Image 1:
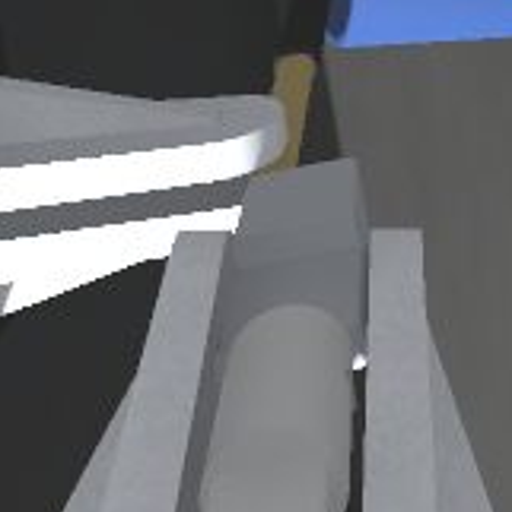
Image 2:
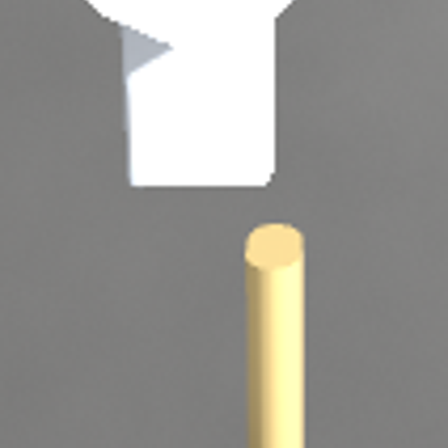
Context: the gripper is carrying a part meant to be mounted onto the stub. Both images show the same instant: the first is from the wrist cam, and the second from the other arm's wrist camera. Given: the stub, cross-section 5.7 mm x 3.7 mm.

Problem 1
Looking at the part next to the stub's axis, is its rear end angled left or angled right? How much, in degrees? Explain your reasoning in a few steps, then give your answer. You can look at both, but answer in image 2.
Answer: Leading end at [205, 147]
10 mm back along its center line: [201, 17]
If it were straight, that would be at [202, 18]
The difference has a component of 1.6 px left
At about 14.41 px/mm, that's 1.6 / 14.41 = 0.1 mm
Its rear end leans asin(0.1 / 10) = 1° that way, so its leading end points right
So: left, 1°

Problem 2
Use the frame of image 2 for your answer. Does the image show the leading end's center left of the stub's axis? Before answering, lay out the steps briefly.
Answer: Leading end at [205, 147], stub at [274, 246]
Gap along the axis ≈ 3.7 mm
Pushed straight on, it lands at [205, 193]
Its miss has a component of 67.5 px left
Scale that way ≈ 14.32 px/mm
Offset = 67.5 / 14.32 = 4.7 mm
So: yes

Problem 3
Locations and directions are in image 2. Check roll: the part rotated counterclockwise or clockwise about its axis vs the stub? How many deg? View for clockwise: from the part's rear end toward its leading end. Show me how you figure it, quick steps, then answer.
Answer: Across its leading end, its midline runs from [136, 148] to [273, 146]
Matched to the stub, that would run from [136, 146] to [273, 147]
So it's rolled about 2° counterclockwise
So: counterclockwise, 2°

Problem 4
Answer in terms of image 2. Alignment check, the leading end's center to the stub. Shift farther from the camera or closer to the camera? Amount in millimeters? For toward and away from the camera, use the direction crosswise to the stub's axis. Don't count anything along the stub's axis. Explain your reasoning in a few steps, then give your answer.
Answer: Image 2: leading end at [205, 147], stub at [274, 246]
Image 1: leading end at [309, 210], stub at [255, 252]
Let g be the gap along the axis, d the offset away from image 2's camera, and s the offset to the right in image 2
s ≈ -4.7 mm
In image 2 it looks 7.0 mm out along the axis: 0.85 g + 0.52 d + 0.01 s = 7.0
In image 1 it looks 4.7 mm across the axis (right is positive): 0.91 d + 0.42 s = 4.7
Solving: g = 3.8 mm, d = 7.3 mm
So: closer, 7.3 mm

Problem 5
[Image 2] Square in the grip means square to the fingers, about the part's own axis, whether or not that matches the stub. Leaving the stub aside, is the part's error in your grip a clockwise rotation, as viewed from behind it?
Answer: No
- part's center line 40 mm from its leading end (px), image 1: [281, 434]
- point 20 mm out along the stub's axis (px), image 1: [233, 352]
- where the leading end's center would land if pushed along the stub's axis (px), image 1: [311, 195]

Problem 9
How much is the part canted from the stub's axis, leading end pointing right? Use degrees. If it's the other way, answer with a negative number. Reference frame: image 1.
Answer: 0

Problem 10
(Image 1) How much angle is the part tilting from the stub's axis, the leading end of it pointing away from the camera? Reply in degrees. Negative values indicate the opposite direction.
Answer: 1

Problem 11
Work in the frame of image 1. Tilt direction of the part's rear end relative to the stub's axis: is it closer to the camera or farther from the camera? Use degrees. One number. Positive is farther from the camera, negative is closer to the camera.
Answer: -1

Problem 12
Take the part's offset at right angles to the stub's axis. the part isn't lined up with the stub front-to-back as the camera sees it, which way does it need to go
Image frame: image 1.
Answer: back, away from the camera

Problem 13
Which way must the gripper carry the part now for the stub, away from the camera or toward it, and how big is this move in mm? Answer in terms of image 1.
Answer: Away from the camera, 7.2 mm.
